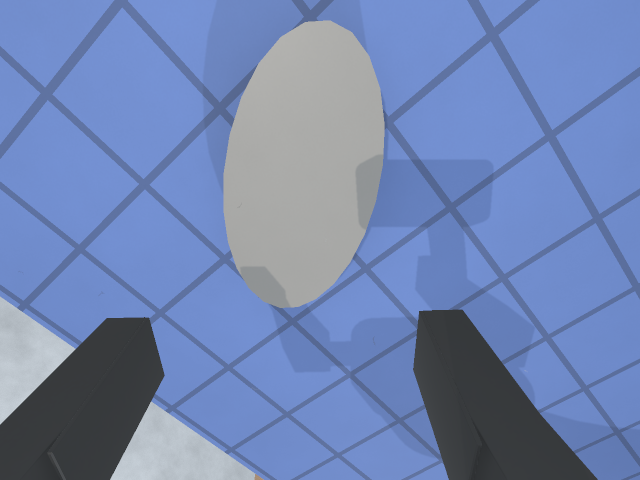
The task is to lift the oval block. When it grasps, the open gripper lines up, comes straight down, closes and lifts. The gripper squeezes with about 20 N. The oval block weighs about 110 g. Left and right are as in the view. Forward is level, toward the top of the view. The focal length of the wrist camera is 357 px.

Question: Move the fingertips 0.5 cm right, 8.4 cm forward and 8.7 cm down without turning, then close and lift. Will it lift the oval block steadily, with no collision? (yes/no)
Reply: no
